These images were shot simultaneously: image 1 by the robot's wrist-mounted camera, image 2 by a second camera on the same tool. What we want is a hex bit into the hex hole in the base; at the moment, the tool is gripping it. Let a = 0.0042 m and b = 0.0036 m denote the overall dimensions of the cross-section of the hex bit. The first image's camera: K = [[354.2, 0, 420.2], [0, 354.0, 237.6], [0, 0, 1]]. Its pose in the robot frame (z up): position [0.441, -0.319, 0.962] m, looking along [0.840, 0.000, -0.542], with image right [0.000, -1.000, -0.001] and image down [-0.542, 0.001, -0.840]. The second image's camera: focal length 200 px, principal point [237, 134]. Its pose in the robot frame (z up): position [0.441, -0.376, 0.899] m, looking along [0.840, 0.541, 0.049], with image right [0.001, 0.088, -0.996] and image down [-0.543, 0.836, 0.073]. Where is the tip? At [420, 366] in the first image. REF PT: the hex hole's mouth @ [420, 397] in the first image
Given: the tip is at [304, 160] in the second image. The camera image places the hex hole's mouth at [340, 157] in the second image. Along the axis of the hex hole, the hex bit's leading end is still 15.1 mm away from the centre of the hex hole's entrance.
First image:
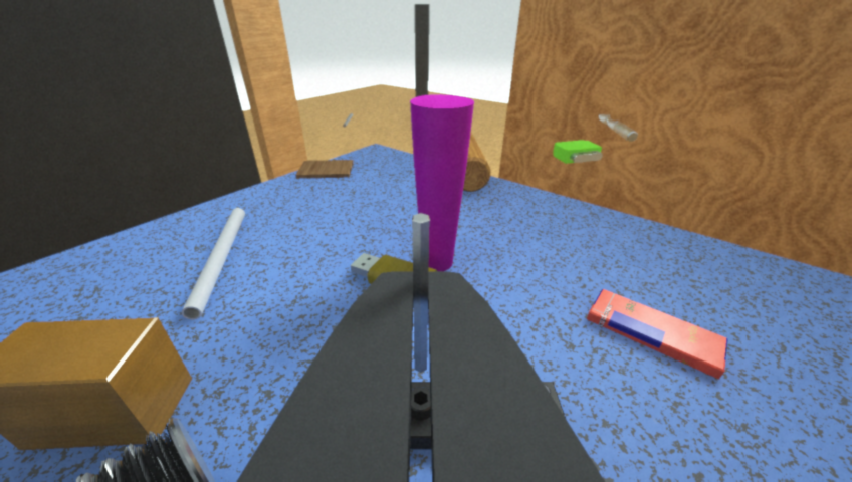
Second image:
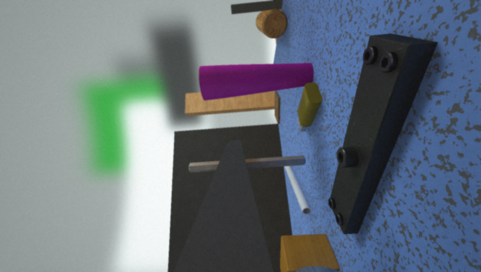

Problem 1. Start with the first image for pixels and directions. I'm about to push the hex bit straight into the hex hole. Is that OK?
Yes. It's lined up and straight, so push it straight in.
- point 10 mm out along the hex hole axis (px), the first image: [420, 377]
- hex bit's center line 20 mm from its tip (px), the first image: [420, 317]
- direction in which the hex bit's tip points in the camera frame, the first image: [0.00, 0.84, 0.54]
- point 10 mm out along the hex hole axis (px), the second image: [316, 159]
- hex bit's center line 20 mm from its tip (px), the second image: [257, 163]
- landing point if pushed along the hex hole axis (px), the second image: [340, 157]
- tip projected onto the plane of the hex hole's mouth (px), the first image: [420, 398]
